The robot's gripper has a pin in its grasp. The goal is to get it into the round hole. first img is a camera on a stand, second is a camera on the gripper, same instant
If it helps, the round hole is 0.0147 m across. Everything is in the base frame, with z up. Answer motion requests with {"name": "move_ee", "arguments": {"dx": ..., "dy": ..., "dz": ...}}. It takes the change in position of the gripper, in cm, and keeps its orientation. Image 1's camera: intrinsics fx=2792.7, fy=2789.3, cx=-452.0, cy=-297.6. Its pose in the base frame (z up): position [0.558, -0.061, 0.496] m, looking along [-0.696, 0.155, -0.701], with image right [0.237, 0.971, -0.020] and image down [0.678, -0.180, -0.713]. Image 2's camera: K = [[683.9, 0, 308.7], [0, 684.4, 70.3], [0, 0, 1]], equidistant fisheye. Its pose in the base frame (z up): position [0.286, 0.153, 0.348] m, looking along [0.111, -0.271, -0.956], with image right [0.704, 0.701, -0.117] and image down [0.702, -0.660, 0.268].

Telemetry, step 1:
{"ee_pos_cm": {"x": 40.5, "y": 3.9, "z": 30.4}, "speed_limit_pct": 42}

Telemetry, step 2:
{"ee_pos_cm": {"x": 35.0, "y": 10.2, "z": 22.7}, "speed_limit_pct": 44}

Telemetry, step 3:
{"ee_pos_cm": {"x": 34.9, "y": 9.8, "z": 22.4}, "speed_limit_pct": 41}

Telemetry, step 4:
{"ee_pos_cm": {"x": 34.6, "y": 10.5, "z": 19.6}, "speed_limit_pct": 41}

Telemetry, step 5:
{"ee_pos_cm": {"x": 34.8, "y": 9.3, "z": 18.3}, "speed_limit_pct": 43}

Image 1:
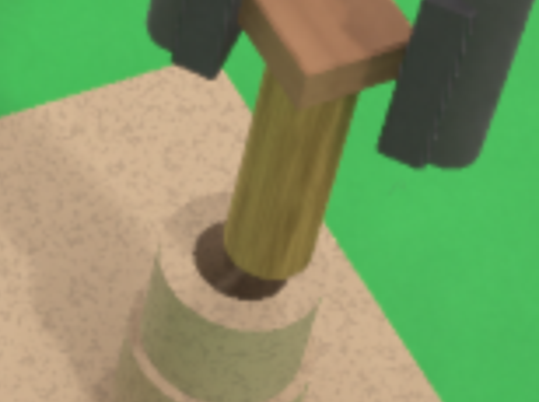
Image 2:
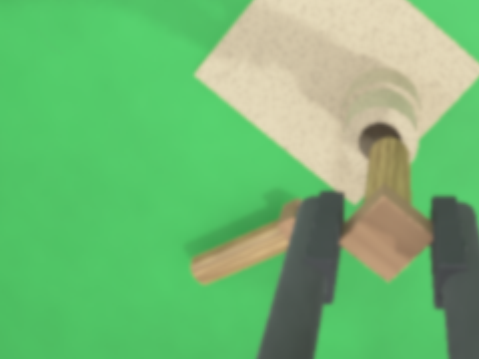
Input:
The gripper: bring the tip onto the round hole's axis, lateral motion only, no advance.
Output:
{"name": "move_ee", "arguments": {"dx": -0.3, "dy": -0.1, "dz": 0.0}}
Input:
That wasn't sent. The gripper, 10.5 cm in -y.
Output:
{"name": "move_ee", "arguments": {"dx": 0.0, "dy": -10.5, "dz": 0.0}}
